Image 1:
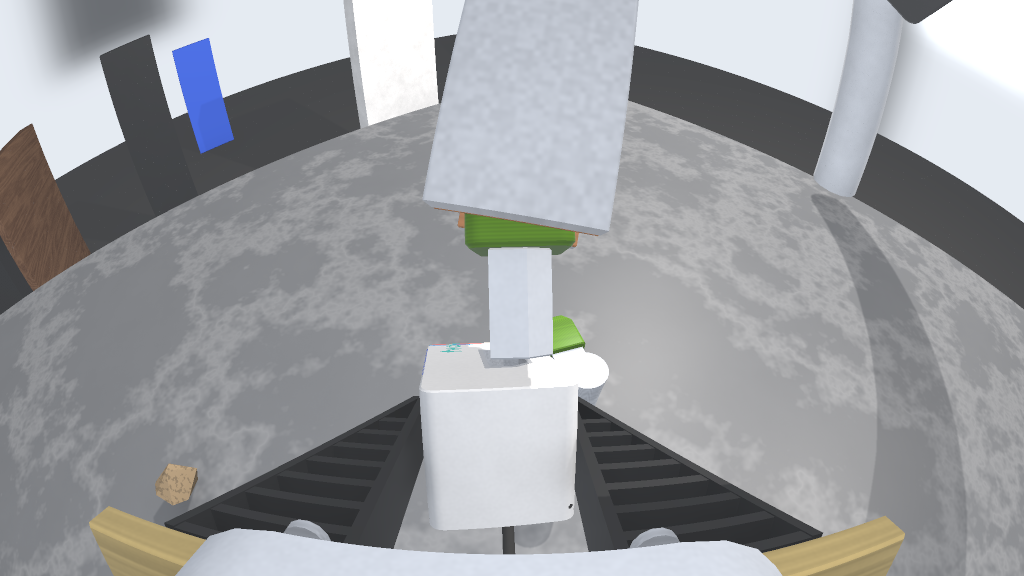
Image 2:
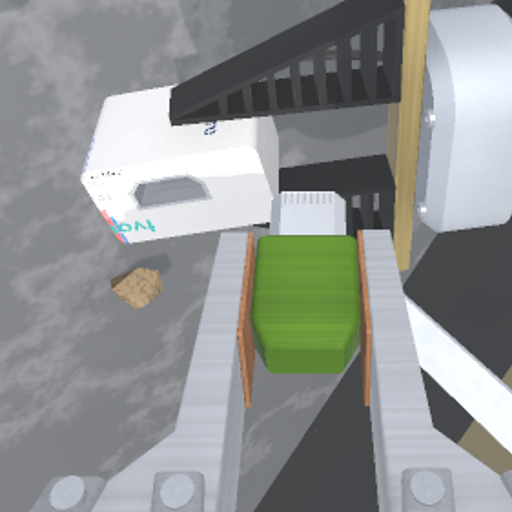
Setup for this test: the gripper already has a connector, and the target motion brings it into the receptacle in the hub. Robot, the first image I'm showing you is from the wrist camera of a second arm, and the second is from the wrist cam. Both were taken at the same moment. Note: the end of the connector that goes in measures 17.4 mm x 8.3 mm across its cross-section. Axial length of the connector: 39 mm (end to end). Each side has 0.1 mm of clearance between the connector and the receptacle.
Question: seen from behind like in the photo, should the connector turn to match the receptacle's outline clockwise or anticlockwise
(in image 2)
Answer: anticlockwise

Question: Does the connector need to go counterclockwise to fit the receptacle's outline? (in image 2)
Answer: Yes
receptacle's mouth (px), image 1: (504, 357)
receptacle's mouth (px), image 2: (168, 191)
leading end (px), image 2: (308, 202)
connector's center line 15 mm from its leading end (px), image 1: (520, 248)

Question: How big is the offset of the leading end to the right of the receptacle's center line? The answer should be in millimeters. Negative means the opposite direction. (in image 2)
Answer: 34.3

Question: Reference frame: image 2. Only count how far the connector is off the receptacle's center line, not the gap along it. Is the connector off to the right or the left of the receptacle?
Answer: It's off to the right.
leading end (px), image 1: (522, 349)
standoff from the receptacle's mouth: 8.9 mm

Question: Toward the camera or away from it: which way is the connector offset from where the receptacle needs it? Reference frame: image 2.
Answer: Toward

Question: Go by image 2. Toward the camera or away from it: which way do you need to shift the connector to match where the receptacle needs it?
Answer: Away
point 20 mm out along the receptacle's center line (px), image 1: (503, 269)
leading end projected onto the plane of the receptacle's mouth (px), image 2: (307, 174)
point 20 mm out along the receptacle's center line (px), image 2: (157, 258)

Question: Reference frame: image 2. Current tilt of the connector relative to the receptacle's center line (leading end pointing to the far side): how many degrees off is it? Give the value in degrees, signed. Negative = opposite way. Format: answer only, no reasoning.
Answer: -1
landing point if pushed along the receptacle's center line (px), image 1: (522, 406)
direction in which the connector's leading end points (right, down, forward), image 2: [0.01, -0.66, 0.75]
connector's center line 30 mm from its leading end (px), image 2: (306, 317)

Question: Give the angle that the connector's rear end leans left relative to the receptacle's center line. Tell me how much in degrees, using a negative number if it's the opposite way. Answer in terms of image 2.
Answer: 3
